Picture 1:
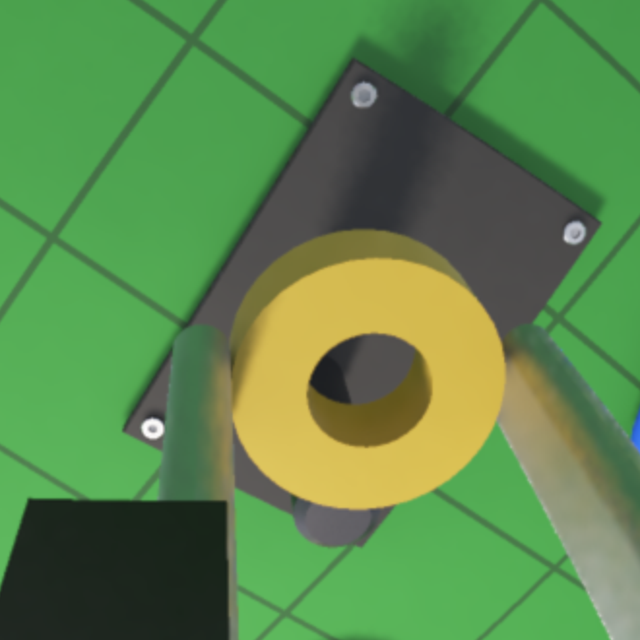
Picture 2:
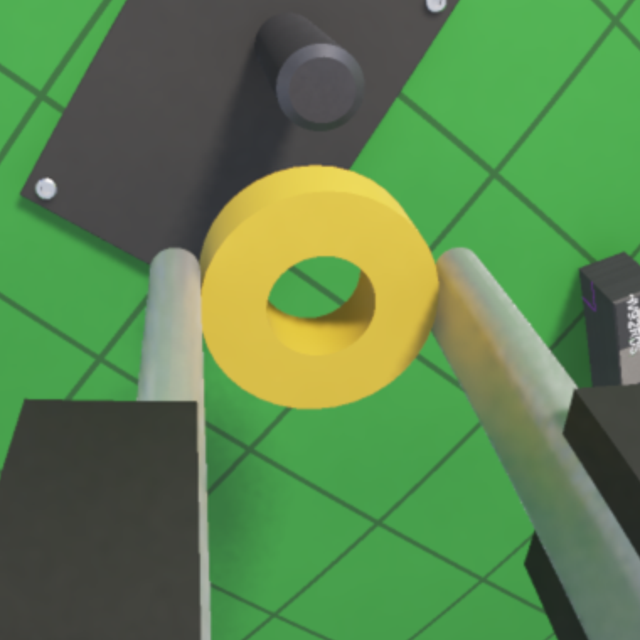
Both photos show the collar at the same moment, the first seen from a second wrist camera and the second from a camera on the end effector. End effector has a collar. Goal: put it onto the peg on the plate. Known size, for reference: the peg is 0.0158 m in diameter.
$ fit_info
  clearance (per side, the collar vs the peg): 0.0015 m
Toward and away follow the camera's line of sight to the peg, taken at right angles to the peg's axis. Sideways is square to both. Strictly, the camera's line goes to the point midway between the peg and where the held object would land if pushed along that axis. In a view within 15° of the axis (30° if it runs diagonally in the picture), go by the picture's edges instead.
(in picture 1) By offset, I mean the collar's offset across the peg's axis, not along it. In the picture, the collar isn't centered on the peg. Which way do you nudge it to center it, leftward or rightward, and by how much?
Leftward, 10.1 mm
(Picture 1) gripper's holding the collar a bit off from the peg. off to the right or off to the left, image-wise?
to the right
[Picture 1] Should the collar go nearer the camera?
No
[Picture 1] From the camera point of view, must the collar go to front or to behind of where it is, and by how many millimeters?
To behind, 31.9 mm
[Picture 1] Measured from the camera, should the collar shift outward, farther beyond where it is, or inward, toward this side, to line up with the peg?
Outward
